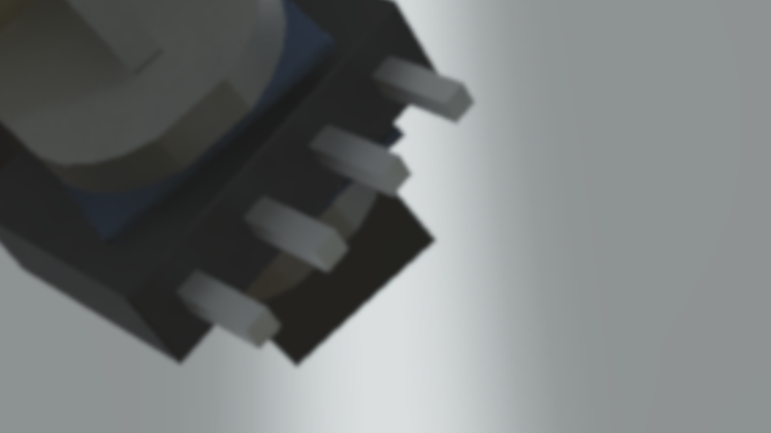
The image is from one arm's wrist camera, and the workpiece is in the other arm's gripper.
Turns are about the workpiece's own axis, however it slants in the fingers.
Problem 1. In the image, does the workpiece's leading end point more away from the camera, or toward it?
Toward

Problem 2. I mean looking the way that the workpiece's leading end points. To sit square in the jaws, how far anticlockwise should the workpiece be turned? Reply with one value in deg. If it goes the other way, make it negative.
-5

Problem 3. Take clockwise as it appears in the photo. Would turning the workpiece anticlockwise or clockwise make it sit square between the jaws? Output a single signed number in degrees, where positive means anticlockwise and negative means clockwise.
+5

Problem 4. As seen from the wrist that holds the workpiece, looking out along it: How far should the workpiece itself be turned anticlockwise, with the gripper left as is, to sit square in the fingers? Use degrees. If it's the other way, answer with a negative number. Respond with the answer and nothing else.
-5
